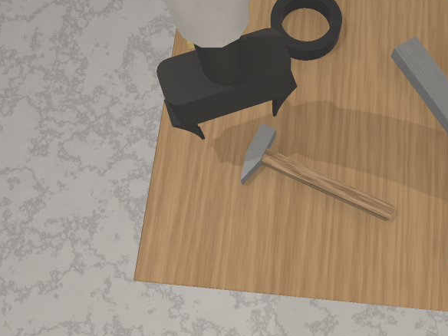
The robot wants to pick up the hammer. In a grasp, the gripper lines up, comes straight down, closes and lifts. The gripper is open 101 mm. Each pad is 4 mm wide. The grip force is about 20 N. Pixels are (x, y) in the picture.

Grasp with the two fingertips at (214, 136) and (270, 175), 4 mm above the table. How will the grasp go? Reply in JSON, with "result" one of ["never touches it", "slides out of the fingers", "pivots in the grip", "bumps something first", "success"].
{"result": "success"}
